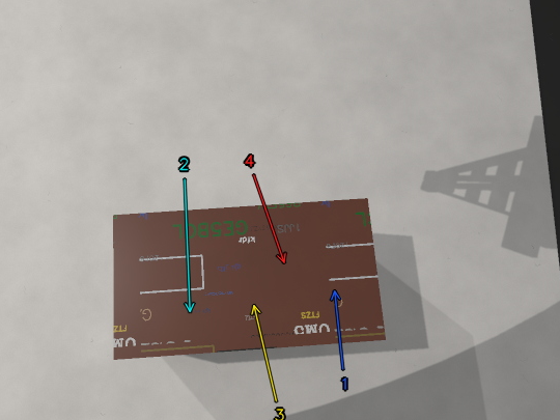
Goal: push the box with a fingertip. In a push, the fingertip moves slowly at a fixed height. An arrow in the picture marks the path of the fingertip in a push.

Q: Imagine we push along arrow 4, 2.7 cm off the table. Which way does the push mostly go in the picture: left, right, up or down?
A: down

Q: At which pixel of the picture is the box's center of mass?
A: (246, 282)

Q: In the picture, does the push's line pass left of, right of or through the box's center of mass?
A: Right of it

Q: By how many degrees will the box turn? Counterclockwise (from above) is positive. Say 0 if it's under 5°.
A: -26
